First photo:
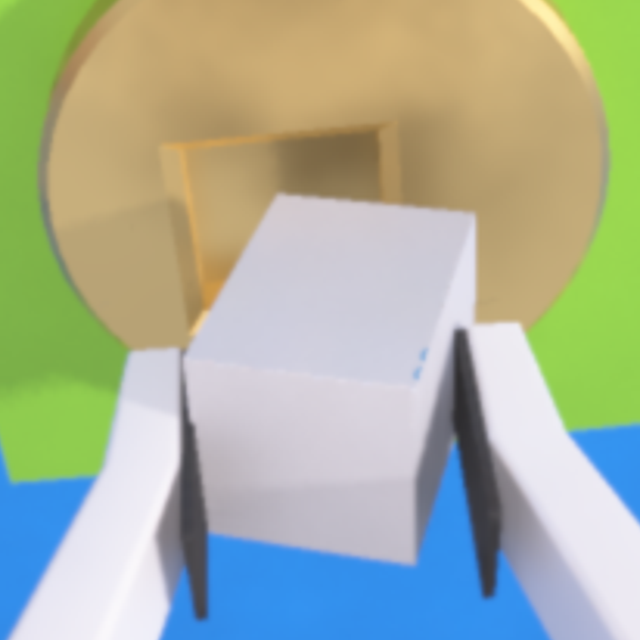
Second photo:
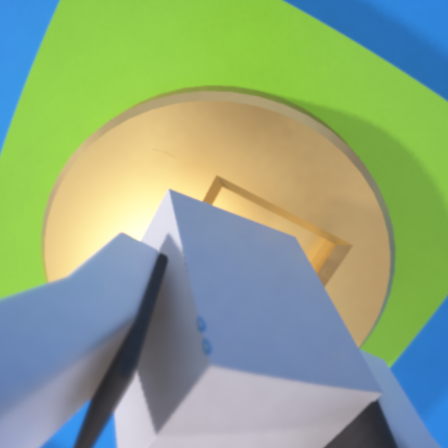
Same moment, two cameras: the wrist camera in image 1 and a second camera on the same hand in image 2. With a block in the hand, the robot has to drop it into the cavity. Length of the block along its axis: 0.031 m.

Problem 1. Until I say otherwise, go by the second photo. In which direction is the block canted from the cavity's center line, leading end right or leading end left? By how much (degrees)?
Left, 16°

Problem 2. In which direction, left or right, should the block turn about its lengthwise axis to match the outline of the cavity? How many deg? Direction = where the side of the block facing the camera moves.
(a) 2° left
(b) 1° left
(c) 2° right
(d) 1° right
a

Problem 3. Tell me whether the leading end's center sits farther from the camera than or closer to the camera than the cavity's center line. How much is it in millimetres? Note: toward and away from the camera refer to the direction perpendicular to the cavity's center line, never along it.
Closer, 5 mm

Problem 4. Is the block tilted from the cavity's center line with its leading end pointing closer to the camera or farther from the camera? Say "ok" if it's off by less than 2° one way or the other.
Closer
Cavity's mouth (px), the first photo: (288, 233)
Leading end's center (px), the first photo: (377, 288)
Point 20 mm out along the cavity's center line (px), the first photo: (296, 336)
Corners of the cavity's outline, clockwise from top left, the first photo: (178, 158), (380, 138), (391, 302), (203, 320)
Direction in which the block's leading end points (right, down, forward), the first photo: [0.30, -0.56, 0.77]
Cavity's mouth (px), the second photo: (249, 273)
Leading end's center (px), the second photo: (200, 269)
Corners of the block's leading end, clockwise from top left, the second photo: (168, 187), (295, 236), (226, 332), (108, 300)
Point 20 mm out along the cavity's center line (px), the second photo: (248, 340)
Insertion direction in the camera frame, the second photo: [0.02, -0.34, 0.94]
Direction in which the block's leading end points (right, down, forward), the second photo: [-0.24, -0.50, 0.83]
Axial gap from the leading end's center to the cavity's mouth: 10 mm
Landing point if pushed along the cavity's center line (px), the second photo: (206, 242)
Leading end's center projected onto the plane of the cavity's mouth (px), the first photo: (370, 238)
